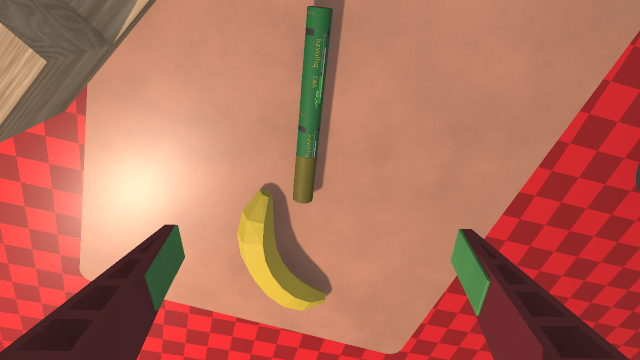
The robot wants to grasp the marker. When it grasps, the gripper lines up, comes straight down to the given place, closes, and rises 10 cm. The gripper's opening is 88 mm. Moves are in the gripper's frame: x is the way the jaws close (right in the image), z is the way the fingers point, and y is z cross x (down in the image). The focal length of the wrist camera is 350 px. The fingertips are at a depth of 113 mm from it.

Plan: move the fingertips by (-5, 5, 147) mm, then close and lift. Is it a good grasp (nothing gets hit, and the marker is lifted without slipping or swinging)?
No

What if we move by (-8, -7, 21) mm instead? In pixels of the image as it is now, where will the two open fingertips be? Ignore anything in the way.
(175, 189) and (417, 193)

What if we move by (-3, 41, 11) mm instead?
(202, 303) and (419, 306)
